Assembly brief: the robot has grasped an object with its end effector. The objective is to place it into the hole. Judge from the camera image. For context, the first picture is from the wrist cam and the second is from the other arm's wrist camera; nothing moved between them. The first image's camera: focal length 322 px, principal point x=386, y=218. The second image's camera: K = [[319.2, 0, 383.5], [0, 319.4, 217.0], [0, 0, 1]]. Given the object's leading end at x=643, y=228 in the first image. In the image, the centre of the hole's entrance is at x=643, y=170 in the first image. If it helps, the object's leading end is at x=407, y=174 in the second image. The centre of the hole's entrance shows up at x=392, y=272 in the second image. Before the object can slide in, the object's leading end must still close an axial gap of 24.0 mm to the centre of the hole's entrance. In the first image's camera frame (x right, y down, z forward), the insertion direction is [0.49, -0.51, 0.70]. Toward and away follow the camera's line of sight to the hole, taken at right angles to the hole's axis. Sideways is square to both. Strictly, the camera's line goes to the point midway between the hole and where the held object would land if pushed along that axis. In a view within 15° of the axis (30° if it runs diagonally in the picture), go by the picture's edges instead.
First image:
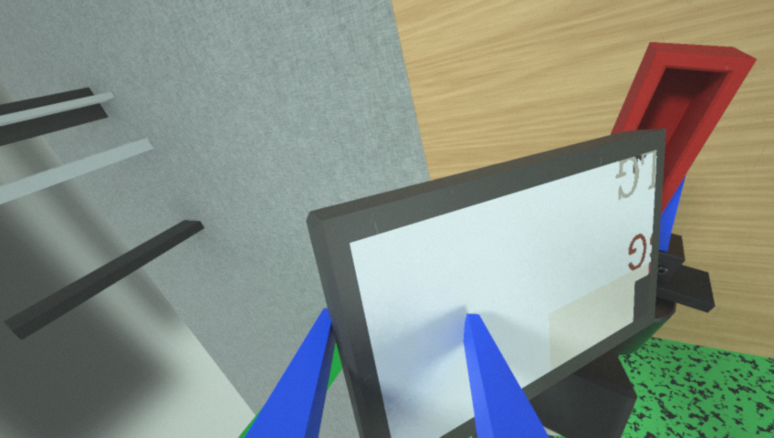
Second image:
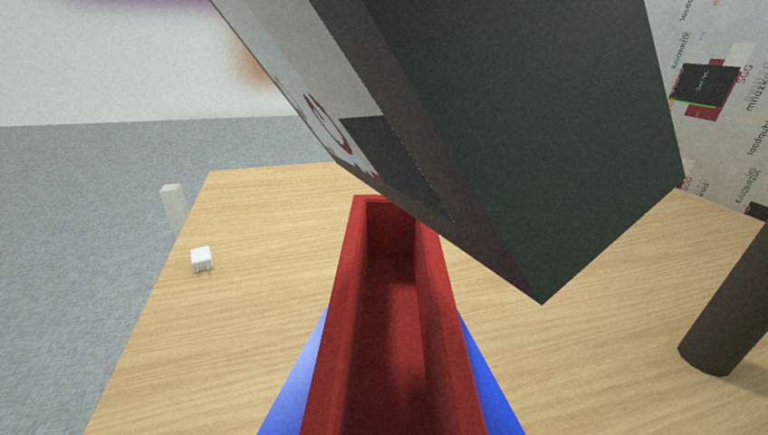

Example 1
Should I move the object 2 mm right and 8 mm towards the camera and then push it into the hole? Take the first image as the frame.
No. Swing the object's back end 30 degrees right and 18 degrees away from the camera, pivoting on its leading end. Turn it 23 degrees clockwise, as seen from its back end. Then make that move, and slide it straight in.
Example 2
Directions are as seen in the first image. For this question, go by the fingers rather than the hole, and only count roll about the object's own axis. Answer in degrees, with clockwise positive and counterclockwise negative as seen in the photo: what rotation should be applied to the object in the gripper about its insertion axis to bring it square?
+23°
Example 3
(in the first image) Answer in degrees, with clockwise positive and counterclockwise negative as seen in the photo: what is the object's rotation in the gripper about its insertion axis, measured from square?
-23°
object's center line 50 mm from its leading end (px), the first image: x=520, y=282
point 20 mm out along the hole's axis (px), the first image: x=648, y=198
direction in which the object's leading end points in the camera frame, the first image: [0.90, -0.26, 0.36]
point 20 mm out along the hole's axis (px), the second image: x=394, y=177
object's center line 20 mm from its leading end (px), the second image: x=312, y=34
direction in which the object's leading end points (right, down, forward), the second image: [0.56, 0.73, 0.40]
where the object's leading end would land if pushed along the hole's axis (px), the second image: x=402, y=303
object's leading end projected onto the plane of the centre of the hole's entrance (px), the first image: x=638, y=192
